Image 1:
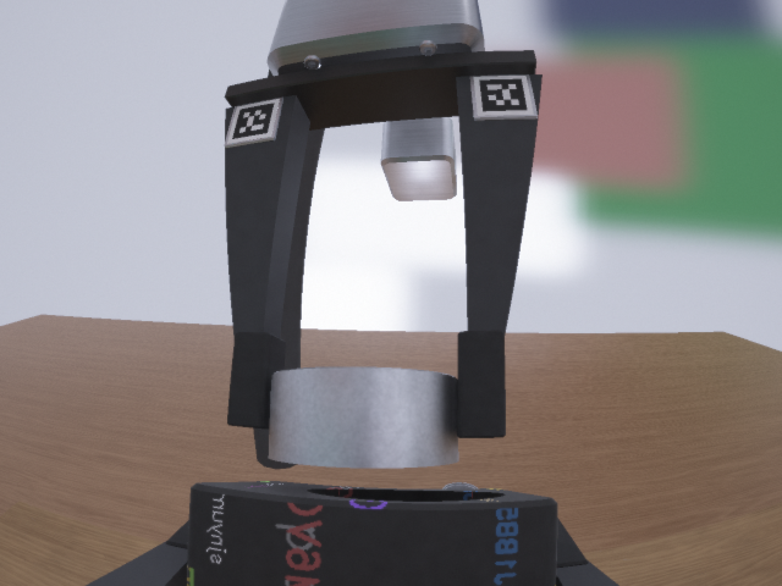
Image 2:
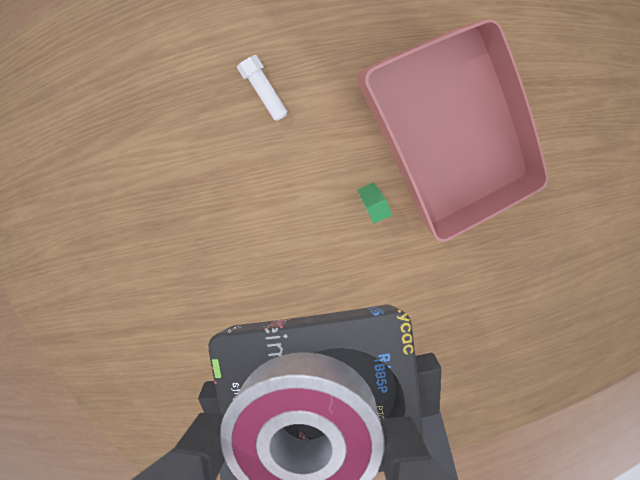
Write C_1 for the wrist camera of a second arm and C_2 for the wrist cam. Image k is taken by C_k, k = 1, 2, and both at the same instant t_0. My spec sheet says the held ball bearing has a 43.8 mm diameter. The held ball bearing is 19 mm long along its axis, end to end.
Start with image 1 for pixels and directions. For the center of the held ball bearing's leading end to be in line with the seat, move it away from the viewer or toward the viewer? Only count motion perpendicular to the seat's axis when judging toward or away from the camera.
toward

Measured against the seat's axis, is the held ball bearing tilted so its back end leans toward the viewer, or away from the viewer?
toward

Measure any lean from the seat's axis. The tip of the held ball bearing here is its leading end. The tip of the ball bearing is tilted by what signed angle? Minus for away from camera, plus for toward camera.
-5°

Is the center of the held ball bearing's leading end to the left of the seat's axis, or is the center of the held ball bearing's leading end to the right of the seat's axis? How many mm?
9.9 mm left

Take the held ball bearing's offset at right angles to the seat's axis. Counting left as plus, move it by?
-9.9 mm

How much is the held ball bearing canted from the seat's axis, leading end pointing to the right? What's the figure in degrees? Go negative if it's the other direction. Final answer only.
1

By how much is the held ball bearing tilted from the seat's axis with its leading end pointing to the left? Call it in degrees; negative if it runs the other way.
-1
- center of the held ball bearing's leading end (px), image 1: (363, 460)
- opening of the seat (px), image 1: (406, 494)
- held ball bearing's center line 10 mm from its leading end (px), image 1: (364, 418)
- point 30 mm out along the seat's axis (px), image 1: (409, 366)
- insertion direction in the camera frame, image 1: [-0.03, 0.92, -0.38]
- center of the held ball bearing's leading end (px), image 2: (306, 417)
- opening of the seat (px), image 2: (339, 411)
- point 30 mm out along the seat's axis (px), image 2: (341, 454)
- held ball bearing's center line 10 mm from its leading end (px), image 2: (303, 433)
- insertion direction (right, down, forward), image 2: [0.03, 0.08, 1.00]
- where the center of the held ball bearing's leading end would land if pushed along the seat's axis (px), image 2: (307, 409)
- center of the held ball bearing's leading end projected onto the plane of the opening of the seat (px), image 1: (362, 492)
